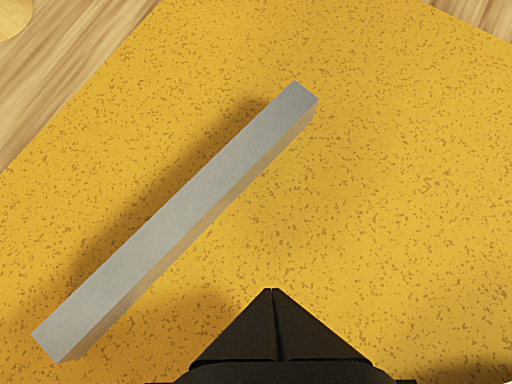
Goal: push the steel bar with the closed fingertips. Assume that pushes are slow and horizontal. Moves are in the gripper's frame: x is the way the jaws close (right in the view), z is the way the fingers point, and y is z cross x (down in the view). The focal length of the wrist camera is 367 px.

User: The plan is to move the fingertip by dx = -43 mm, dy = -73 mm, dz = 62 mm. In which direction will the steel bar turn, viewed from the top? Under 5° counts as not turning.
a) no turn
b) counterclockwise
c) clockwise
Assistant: b

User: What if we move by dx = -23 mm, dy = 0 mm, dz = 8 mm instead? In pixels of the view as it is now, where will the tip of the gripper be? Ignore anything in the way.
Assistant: (221, 292)

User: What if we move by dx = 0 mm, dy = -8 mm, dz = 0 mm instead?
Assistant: (271, 288)

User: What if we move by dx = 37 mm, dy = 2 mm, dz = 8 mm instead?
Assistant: (345, 294)

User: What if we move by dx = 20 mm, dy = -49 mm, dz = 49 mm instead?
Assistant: (304, 167)

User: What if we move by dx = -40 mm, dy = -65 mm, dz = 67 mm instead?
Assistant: (194, 130)
